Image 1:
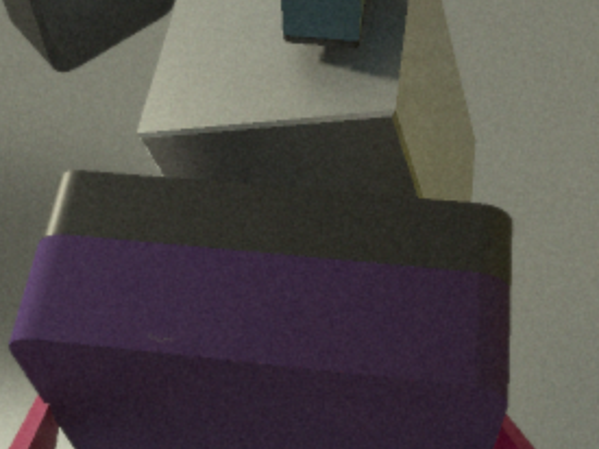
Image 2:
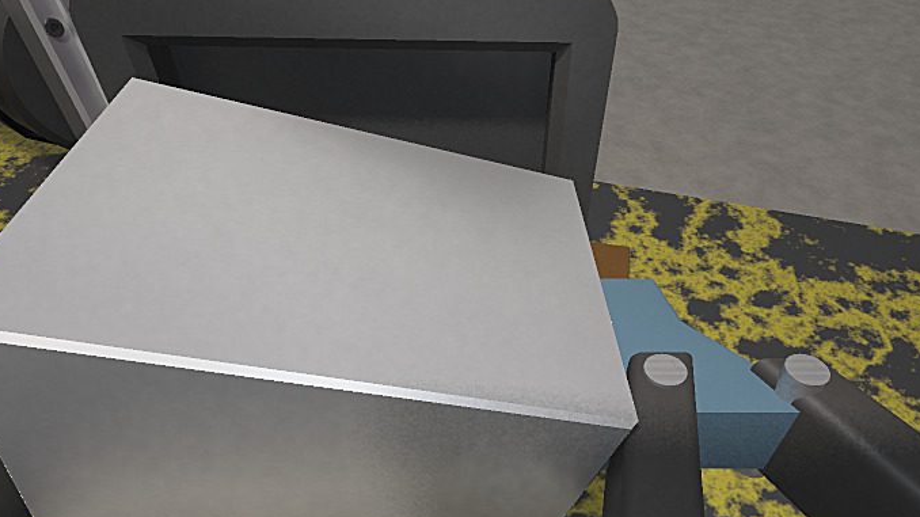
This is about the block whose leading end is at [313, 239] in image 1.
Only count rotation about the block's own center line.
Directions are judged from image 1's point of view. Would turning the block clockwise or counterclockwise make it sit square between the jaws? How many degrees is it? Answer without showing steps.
Clockwise, 15 degrees

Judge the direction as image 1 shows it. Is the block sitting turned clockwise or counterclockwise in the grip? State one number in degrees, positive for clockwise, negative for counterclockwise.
-15

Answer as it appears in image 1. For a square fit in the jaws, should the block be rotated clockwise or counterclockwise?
Clockwise

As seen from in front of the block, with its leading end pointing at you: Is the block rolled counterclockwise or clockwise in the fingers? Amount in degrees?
Counterclockwise, 15 degrees
